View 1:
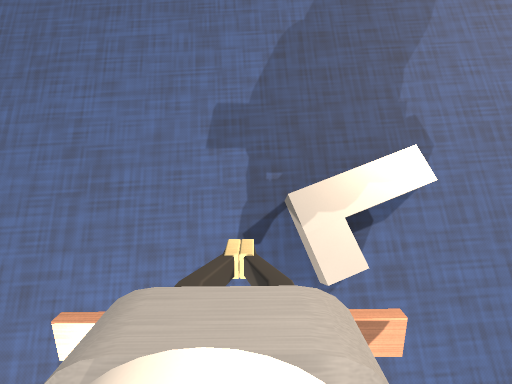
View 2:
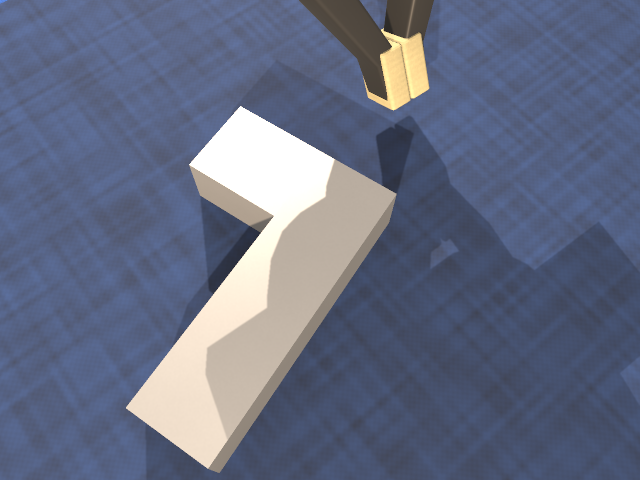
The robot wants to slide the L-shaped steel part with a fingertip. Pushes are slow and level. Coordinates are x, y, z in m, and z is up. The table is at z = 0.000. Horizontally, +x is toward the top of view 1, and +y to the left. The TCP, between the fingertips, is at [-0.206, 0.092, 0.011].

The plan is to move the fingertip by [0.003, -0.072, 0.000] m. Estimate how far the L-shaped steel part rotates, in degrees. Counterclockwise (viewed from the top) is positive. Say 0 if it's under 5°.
23

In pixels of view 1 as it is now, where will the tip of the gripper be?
[349, 245]

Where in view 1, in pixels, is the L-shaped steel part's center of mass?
[351, 205]

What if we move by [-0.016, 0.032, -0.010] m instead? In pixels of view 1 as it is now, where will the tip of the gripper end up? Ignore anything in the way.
[194, 274]

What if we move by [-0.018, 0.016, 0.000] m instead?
[215, 279]
